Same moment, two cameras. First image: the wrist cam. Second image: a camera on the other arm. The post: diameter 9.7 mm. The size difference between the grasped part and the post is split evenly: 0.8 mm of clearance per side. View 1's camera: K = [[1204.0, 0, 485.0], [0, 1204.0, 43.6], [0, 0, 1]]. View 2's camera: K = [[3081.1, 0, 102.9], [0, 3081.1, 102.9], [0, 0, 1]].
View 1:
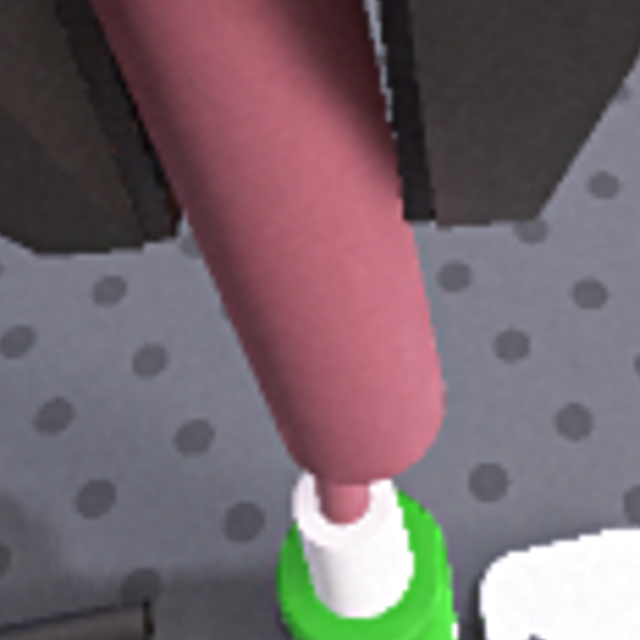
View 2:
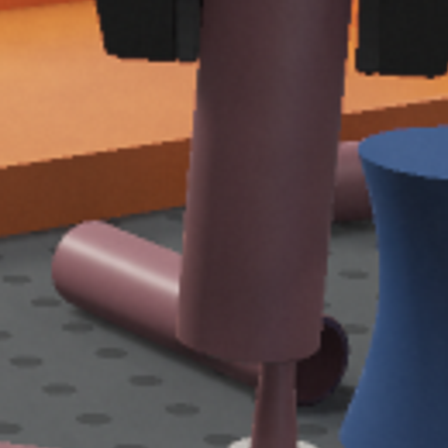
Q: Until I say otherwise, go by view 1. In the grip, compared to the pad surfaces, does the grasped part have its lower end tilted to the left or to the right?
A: Right

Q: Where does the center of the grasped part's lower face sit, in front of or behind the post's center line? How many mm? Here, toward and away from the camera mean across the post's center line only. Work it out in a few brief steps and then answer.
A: View 1: lower end at x=362, y=406, post at x=330, y=445
View 2: lower end at x=247, y=341, post at x=278, y=350
Let g be the gap along the axis, d the offset away from view 1's camera, and s the offset to the right in view 1
s ≈ 3.2 mm
In view 1 it looks 2.2 mm out along the axis: 0.45 g + 0.89 d - 0.03 s = 2.2
In view 2 it looks 0.7 mm out along the axis: 0.95 g - 0.3 d - 0.04 s = 0.7
Solving: g = 1.5 mm, d = 1.8 mm
Answer: 1.8 mm behind
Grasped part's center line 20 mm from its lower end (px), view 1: x=320, y=273
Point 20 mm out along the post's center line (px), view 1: x=296, y=315
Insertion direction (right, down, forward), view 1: [0.02, 0.69, 0.72]
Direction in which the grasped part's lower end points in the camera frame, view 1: [0.07, 0.68, 0.73]
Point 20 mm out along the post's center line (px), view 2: x=286, y=147
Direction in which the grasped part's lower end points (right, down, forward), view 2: [-0.07, 0.97, 0.23]
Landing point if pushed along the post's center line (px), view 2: x=246, y=356
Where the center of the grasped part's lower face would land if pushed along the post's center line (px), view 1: x=363, y=414
